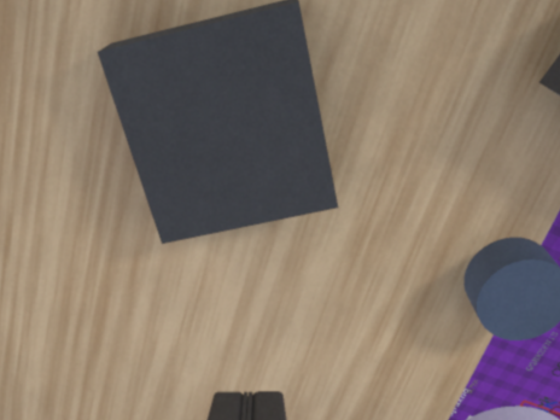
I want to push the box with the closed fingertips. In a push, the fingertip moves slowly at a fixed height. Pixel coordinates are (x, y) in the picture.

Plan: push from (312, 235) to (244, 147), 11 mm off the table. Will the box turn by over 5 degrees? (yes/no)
no
